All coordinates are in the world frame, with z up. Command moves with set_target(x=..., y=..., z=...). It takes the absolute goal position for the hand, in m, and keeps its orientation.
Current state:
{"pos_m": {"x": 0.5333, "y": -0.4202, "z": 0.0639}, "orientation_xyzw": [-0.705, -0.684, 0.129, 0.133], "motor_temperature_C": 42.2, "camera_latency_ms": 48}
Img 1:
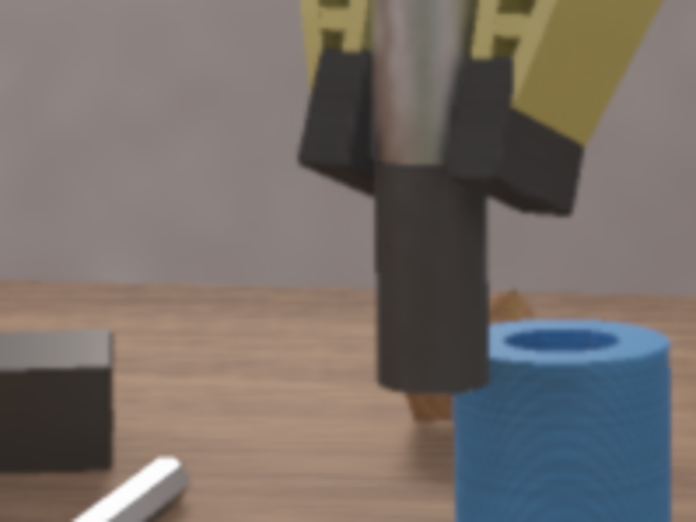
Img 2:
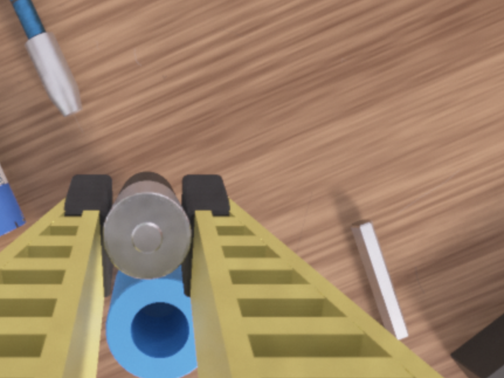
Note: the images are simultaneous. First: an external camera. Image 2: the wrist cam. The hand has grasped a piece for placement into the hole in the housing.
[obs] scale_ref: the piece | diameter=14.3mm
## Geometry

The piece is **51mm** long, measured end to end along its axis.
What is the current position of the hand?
{"x": 0.5333, "y": -0.4202, "z": 0.0639}
